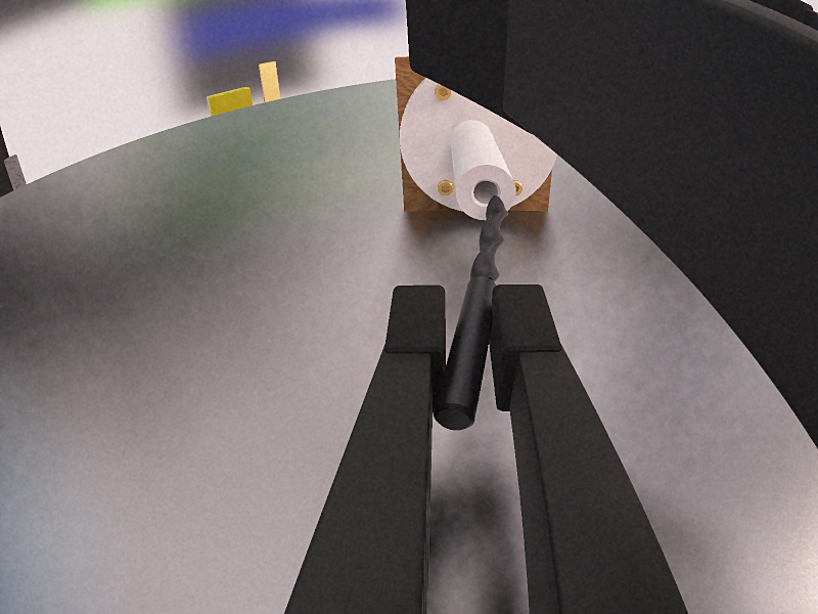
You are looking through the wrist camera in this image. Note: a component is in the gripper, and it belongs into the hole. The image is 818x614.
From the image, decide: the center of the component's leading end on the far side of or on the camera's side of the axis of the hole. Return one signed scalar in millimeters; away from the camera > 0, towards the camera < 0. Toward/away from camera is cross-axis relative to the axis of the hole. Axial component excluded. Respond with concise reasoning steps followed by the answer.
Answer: Leading end at [498, 204], hole at [486, 193]
Gap along the axis ≈ 1.9 mm
Pushed straight in, it lands at [498, 202]
Its miss has a component of 11.7 px away from the camera
Scale that way ≈ 3.15 px/mm
Offset = 11.7 / 3.15 = 3.7 mm
Final answer: +3.7
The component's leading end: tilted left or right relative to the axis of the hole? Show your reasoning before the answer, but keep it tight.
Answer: Leading end at [498, 204]
50 mm back along its center line: [477, 309]
If it were straight, that would be at [528, 309]
The difference has a component of 49.5 px left
At about 5.15 px/mm, that's 49.5 / 5.15 = 9.6 mm
Its rear end leans asin(9.6 / 50) = 11° that way, so its leading end points right
Final answer: Right
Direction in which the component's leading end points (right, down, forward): [0.24, -0.61, 0.76]
